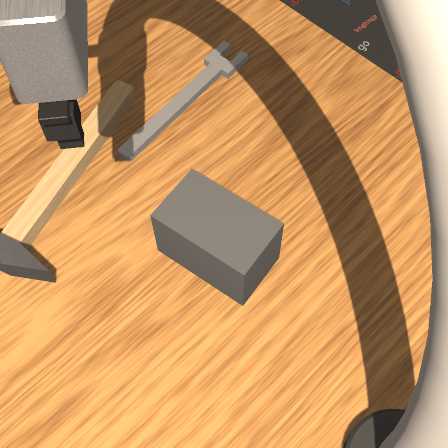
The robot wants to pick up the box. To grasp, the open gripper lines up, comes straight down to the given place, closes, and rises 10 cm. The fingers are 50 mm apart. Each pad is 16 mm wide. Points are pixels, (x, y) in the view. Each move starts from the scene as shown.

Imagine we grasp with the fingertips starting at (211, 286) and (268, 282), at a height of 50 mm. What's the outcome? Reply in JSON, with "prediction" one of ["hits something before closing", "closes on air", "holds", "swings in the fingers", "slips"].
{"prediction": "slips"}

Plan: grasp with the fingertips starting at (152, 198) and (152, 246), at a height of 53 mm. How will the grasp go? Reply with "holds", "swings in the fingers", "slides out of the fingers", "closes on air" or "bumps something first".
slides out of the fingers
